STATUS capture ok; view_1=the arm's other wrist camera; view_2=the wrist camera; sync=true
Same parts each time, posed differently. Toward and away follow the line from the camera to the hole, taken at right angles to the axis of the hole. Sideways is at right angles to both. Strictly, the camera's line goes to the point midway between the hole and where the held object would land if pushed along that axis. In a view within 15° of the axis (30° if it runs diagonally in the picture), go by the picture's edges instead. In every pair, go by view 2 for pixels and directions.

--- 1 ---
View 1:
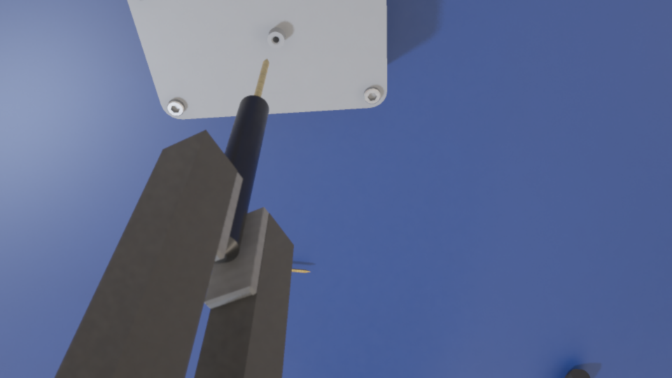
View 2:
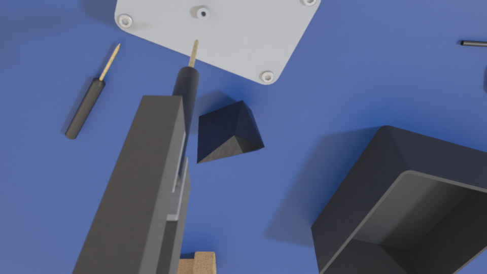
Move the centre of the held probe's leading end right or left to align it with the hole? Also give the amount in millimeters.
0 mm
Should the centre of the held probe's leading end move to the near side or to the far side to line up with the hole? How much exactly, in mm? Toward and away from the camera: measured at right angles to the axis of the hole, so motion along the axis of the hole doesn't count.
Near side, 3 mm
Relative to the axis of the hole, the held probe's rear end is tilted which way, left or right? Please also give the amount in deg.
Right, 0.1°

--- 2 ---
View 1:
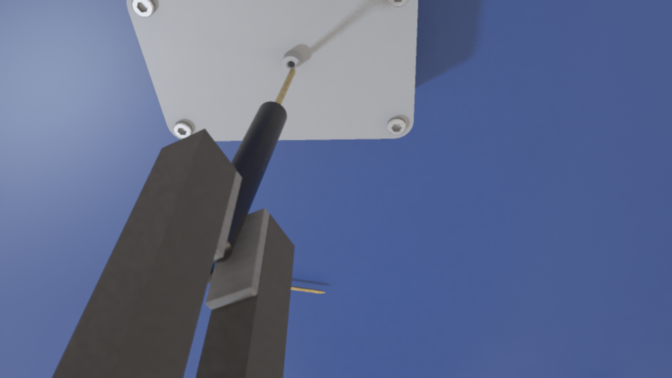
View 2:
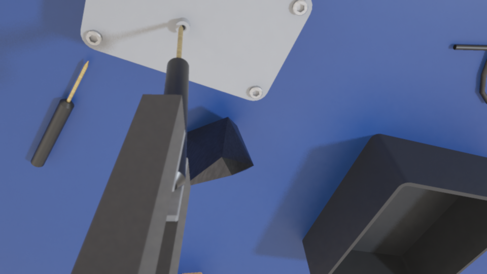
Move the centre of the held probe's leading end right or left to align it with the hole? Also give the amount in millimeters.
Right, 1 mm
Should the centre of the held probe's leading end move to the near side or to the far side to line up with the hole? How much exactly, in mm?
Far side, 1 mm
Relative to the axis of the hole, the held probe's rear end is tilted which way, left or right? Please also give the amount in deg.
Right, 1.4°

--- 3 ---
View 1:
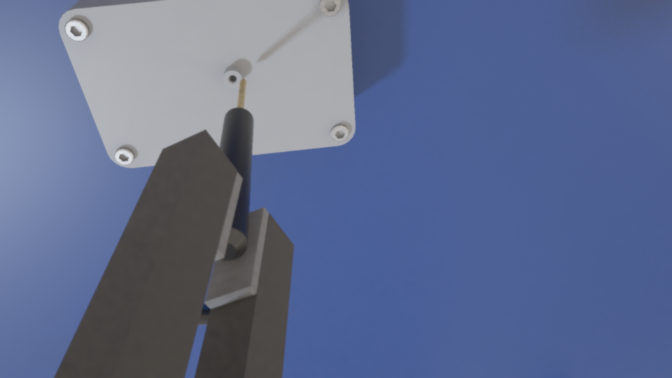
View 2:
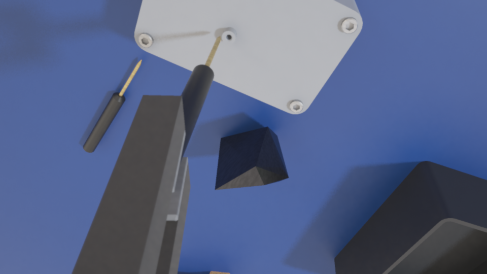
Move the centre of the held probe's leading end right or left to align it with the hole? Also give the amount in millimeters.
Right, 3 mm
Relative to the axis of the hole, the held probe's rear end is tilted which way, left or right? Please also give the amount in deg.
Left, 1.6°

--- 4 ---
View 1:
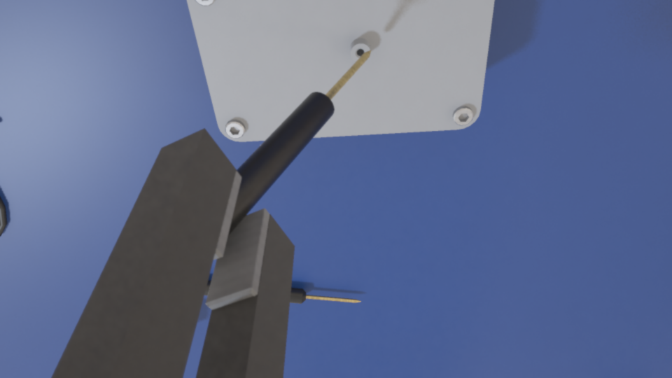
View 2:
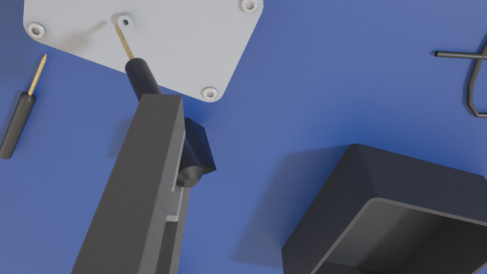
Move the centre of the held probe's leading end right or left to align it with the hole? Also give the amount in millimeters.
Right, 3 mm
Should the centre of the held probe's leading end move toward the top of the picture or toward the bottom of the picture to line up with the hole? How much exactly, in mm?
0 mm
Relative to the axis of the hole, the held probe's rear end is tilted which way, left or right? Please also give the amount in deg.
Right, 26.0°

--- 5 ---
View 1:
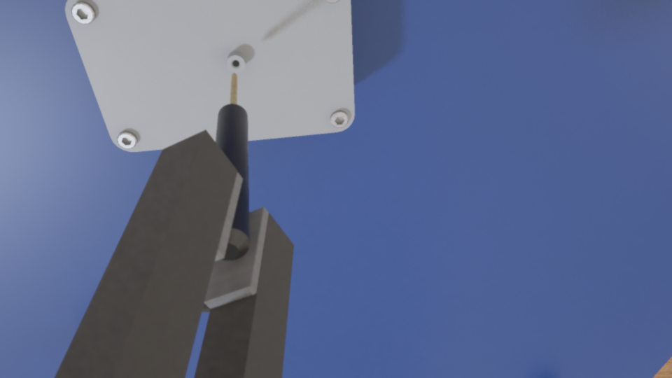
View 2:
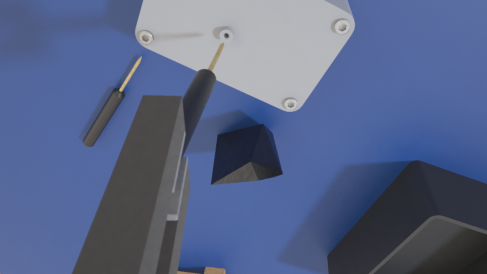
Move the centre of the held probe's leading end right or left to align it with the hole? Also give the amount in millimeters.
0 mm
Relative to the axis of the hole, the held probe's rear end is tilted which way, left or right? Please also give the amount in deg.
Left, 2.9°
